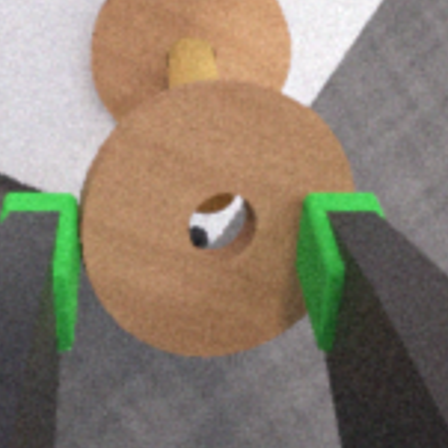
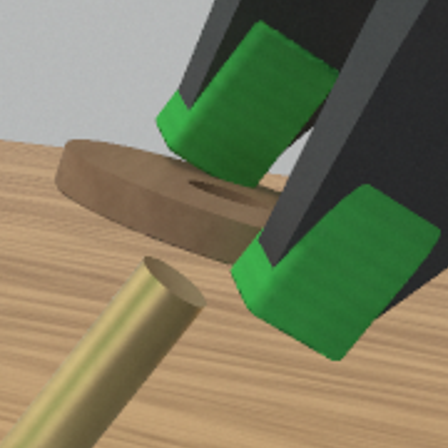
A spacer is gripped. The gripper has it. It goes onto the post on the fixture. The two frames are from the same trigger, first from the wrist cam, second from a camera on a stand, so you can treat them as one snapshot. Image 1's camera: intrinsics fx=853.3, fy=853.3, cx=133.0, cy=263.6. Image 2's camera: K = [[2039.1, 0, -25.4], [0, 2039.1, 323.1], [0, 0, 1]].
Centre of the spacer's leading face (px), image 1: (212, 217)
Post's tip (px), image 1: (208, 188)
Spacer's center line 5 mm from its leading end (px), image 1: (222, 227)
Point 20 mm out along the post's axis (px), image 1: (218, 262)
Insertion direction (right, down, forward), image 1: [0.00, -0.59, 0.81]
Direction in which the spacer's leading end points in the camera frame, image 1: [-0.22, -0.34, 0.91]
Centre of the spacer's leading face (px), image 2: (214, 233)
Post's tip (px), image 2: (175, 281)
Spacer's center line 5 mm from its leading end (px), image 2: (227, 195)
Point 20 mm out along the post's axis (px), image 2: (272, 157)
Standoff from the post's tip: 8.0 mm
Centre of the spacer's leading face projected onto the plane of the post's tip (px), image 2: (176, 282)
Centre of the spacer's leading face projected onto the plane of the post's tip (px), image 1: (208, 190)
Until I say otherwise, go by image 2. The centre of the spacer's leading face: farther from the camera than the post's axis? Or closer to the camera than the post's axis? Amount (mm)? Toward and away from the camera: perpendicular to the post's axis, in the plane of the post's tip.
0.2 mm farther
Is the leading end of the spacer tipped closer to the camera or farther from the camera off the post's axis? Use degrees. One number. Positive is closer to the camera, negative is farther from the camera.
5.1
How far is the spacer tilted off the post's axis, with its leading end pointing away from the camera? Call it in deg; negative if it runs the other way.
-5.1
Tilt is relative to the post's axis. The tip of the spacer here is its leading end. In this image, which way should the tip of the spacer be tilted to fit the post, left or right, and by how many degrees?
Left, 19.3 degrees
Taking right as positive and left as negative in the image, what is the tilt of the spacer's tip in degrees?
19.3°
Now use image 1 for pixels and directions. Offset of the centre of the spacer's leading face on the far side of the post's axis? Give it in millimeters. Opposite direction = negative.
0.3
